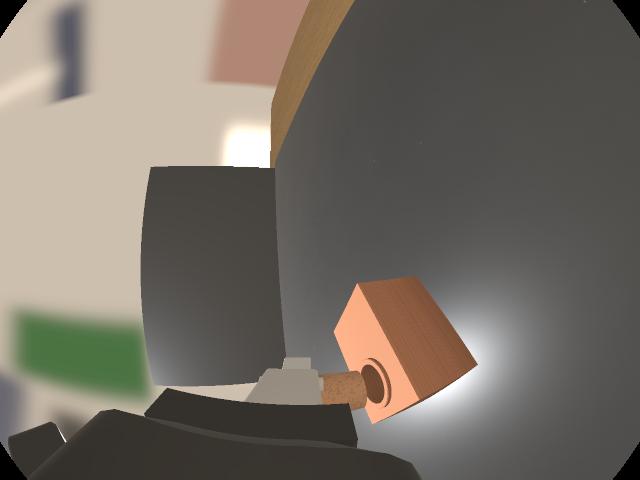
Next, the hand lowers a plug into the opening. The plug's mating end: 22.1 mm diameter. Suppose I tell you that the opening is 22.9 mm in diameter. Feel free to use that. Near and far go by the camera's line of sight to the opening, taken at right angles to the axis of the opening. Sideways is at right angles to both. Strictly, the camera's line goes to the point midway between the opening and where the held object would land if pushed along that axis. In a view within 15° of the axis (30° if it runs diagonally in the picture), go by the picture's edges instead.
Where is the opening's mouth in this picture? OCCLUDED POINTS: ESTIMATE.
[371, 384]
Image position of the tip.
[359, 389]
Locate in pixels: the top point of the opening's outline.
[365, 364]
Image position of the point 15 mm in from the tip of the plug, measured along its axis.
[330, 394]
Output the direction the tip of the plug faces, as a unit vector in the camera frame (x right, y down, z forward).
[0.98, -0.03, 0.20]
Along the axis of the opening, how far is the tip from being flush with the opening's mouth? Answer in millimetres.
8.3 mm
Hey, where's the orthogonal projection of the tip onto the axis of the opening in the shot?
[357, 388]
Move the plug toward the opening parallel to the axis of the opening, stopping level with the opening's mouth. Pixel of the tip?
[373, 384]
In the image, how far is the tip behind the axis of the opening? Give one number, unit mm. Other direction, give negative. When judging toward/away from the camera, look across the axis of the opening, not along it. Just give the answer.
-1.6
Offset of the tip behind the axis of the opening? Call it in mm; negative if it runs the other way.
-1.6
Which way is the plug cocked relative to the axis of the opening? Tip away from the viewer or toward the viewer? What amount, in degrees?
Toward, 8 degrees
